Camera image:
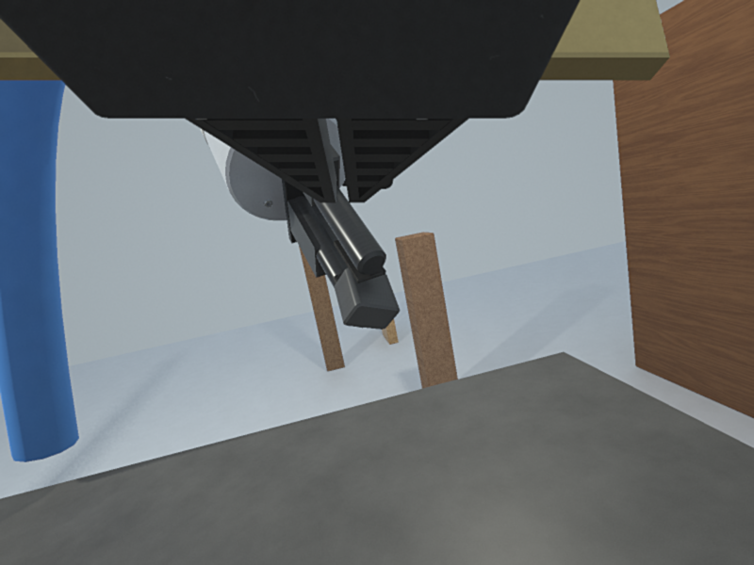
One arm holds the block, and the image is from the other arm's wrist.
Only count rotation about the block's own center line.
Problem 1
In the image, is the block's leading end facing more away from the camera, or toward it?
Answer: Toward
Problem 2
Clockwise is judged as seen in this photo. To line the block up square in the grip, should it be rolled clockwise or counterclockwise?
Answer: Counterclockwise
